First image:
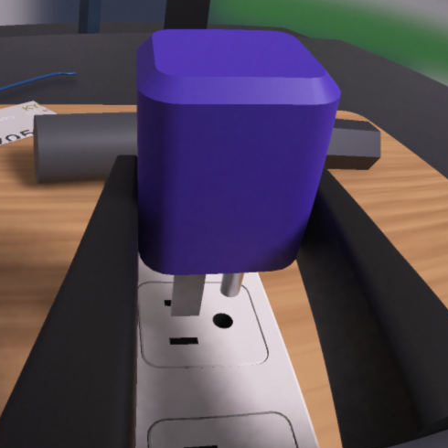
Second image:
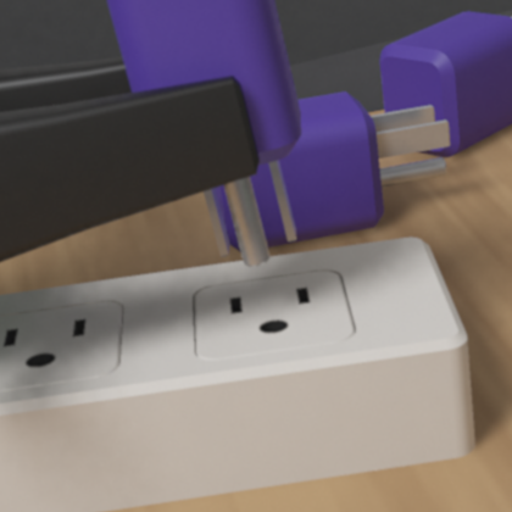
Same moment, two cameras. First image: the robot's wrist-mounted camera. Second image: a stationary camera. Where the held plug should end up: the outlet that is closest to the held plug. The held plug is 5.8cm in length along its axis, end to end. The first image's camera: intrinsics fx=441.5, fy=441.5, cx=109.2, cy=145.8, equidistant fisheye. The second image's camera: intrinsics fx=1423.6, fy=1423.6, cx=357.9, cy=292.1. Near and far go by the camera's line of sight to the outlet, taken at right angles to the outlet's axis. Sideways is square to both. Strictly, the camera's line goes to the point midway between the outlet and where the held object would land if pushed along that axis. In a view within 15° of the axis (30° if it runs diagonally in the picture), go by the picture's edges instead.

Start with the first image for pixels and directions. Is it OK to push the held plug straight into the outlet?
Not yet. Tilt the held plug's top 4.0° to the right and 8.0° further from the camera, pivoting on its bottom. Turn it 3.4° anticlockwise, as seen from its top. Move the held plug 1.1 mm to the right and 1.3 mm further from the camera. Then guide it straight in.
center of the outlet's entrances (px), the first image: (200, 321)
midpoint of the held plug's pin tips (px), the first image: (204, 291)
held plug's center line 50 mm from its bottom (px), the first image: (230, 95)
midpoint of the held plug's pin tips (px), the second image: (258, 252)
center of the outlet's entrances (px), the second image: (271, 312)
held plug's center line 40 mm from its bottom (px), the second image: (203, 37)
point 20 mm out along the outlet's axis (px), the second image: (257, 212)
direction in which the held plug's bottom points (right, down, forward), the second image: [0.21, 0.92, 0.33]
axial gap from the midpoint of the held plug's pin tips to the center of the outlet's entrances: 11.6 mm
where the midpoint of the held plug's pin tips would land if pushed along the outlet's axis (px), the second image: (266, 309)
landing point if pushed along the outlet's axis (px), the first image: (195, 323)
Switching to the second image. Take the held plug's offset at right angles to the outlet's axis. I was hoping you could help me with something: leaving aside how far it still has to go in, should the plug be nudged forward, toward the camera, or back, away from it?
forward
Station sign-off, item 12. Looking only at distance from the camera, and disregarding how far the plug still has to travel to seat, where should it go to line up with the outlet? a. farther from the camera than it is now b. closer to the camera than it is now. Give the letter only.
b
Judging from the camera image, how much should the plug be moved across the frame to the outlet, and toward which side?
0.8 mm toward the right
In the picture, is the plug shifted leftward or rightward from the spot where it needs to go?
It's shifted leftward.
